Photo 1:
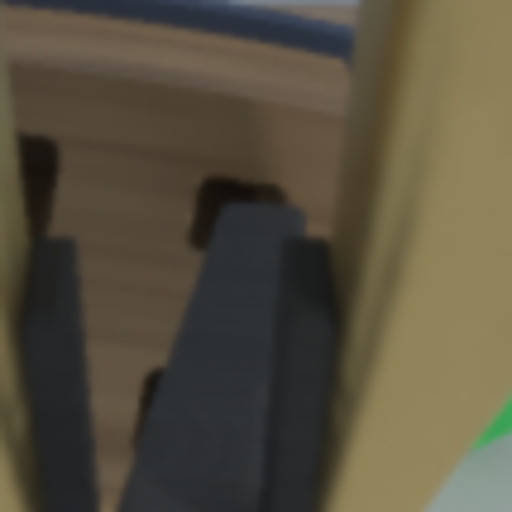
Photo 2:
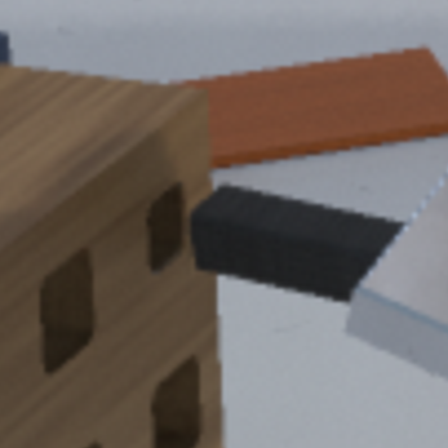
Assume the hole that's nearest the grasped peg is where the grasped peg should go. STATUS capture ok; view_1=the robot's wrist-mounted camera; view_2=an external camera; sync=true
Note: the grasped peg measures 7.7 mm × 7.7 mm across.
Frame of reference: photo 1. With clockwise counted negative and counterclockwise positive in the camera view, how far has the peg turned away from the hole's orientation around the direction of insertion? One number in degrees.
+11°
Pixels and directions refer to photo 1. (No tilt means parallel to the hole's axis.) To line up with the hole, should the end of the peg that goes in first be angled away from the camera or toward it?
toward
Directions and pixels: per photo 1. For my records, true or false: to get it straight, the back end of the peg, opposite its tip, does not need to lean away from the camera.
False
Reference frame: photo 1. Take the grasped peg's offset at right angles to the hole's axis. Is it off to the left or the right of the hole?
right
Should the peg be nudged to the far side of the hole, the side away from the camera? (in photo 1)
No
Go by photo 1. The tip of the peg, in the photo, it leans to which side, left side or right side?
right
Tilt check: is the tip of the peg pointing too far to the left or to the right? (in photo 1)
right
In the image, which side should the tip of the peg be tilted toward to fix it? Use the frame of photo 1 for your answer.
Left
